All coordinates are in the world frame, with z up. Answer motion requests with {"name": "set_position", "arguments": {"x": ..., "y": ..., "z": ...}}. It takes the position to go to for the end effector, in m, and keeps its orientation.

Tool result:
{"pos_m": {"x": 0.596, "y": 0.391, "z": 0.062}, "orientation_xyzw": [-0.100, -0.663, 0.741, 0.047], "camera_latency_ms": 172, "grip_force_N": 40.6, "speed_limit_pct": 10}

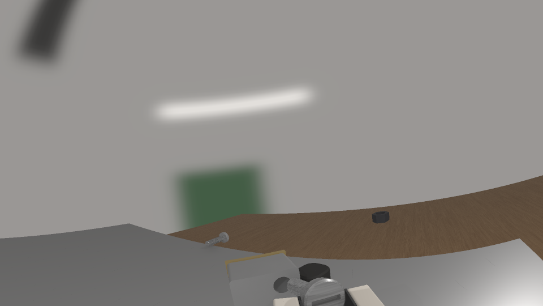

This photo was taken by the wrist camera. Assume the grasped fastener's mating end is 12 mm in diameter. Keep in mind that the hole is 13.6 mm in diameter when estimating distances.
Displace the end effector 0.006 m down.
{"name": "set_position", "arguments": {"x": 0.596, "y": 0.391, "z": 0.056}}
